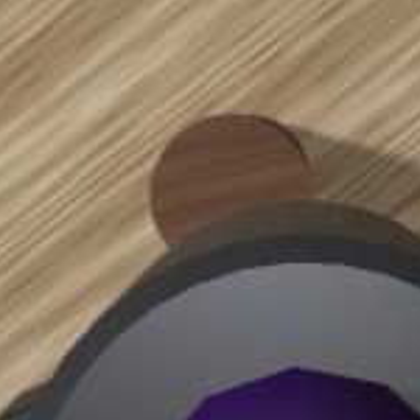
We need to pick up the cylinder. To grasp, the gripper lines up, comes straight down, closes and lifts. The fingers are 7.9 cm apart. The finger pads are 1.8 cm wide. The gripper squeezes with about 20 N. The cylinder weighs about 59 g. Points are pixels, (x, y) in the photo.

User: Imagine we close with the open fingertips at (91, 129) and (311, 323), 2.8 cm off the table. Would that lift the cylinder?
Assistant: Yes.
